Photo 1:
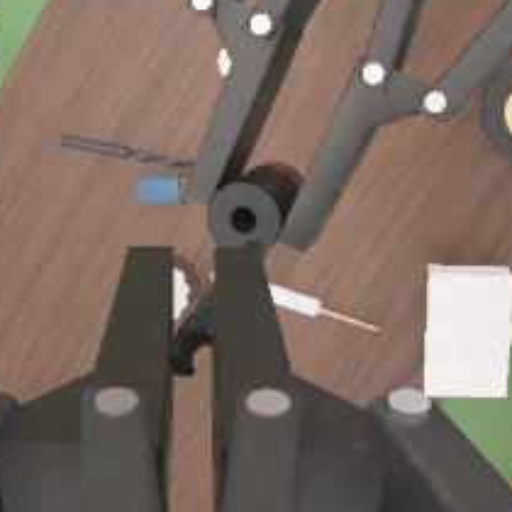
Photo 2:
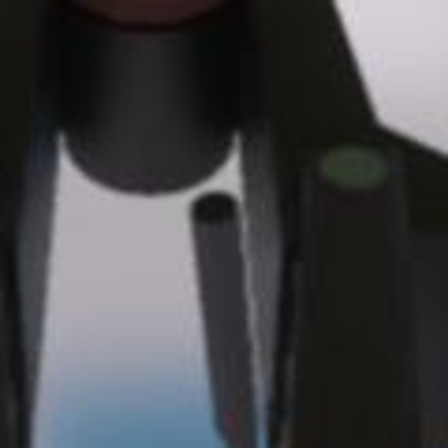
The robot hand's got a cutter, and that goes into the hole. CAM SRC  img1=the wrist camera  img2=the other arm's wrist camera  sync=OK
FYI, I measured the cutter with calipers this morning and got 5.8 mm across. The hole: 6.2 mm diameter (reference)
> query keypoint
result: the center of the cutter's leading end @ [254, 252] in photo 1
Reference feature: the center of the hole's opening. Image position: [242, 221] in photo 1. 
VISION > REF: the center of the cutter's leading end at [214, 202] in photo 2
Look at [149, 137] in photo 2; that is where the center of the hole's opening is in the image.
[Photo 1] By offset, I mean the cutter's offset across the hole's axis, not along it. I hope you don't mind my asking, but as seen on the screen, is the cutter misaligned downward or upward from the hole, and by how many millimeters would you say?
Downward, 3.9 mm
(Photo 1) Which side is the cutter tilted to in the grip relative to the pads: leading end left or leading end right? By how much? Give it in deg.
11 deg right
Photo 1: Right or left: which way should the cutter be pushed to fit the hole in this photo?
It should be pushed to the left.
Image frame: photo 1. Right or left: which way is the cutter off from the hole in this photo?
It's off to the right.
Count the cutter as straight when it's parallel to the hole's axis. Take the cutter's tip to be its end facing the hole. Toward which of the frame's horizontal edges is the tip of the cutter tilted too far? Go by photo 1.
Toward the bottom edge
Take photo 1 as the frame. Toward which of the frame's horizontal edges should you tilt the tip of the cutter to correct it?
Toward the top edge
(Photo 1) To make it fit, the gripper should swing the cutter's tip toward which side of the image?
Right
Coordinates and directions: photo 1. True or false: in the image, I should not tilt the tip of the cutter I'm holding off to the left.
True
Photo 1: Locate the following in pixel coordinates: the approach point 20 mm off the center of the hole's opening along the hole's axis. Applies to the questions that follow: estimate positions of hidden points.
[215, 242]
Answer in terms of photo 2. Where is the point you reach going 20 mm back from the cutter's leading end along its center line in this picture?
[227, 333]
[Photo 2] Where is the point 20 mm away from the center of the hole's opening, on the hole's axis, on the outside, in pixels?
[149, 265]
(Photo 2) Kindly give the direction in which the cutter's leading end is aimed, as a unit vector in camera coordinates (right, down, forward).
[-0.11, -0.87, -0.48]
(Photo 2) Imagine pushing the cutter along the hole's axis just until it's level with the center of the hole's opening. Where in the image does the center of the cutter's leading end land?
[217, 128]
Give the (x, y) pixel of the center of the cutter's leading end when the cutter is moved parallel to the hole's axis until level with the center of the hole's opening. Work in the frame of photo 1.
[267, 239]
